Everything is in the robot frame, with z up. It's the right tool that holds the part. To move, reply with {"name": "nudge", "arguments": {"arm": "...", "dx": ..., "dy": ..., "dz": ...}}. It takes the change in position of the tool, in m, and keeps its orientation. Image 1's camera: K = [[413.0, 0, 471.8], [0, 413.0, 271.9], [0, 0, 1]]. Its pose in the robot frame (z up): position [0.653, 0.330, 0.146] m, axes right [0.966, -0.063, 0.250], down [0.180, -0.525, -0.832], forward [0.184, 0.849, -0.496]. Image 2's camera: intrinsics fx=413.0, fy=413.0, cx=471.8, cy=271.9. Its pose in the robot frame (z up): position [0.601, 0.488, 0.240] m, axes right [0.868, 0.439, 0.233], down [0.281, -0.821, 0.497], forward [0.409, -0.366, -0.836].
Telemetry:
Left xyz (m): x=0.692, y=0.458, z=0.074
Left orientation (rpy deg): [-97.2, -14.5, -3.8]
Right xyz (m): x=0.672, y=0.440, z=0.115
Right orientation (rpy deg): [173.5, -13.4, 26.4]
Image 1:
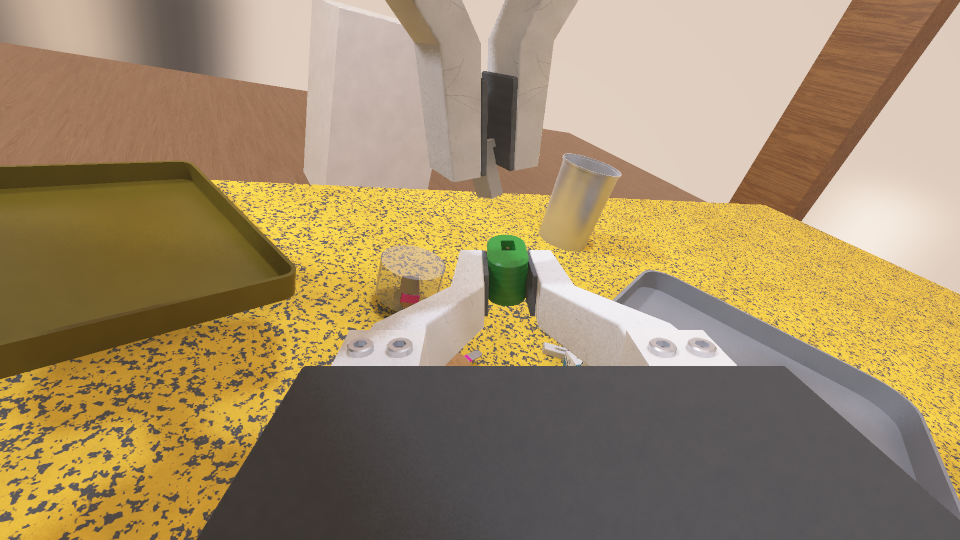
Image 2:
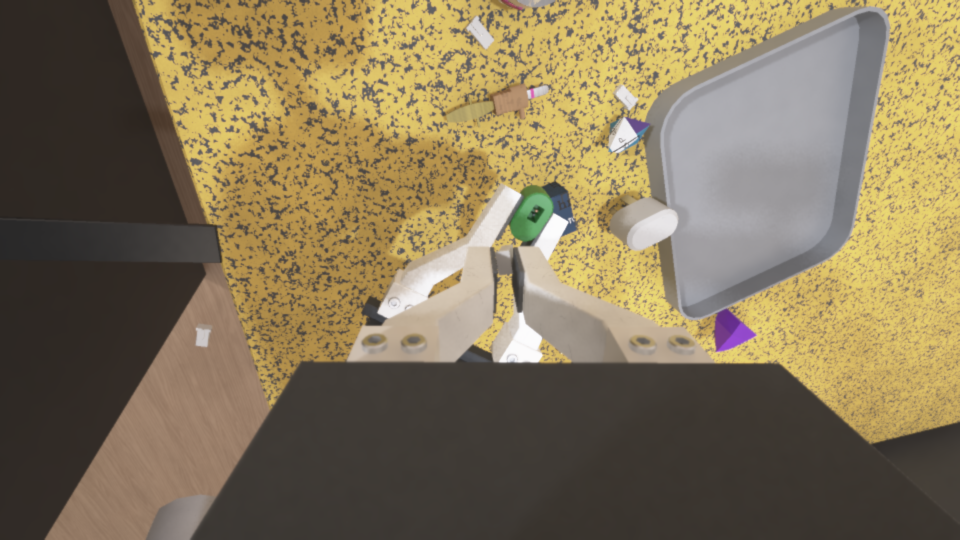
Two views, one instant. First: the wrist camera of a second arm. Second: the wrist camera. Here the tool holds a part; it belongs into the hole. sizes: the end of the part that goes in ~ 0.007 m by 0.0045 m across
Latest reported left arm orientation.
[-97.2, -14.5, -3.8]
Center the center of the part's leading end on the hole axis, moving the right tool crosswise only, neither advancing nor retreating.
{"name": "nudge", "arguments": {"arm": "right", "dx": 0.008, "dy": 0.014, "dz": 0.002}}
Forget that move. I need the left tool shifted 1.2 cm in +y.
{"name": "nudge", "arguments": {"arm": "left", "dx": 0.000, "dy": 0.012, "dz": 0.000}}
